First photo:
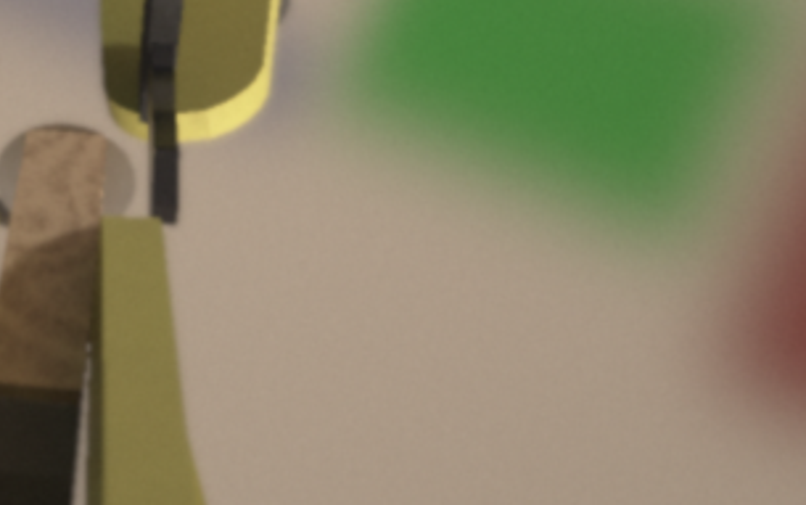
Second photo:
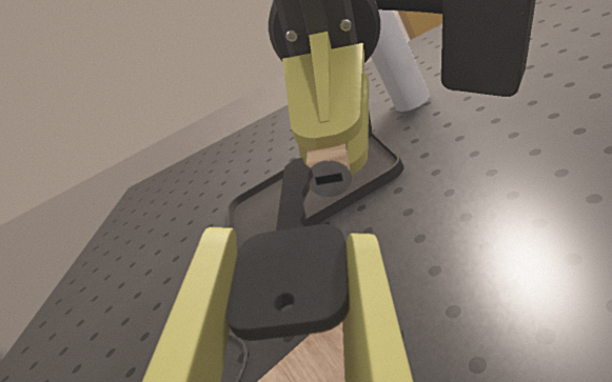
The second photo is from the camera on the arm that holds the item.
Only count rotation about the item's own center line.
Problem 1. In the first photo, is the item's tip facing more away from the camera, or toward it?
Toward
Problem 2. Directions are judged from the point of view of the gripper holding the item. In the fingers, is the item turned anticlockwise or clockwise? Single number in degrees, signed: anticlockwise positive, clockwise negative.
+15.9
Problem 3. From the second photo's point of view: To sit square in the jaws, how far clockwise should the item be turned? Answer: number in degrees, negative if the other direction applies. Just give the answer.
+15.9
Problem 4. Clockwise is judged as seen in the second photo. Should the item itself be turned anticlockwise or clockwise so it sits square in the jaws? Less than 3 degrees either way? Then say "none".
Clockwise
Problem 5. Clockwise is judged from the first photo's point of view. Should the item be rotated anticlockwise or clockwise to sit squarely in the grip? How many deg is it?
15.9 degrees anticlockwise
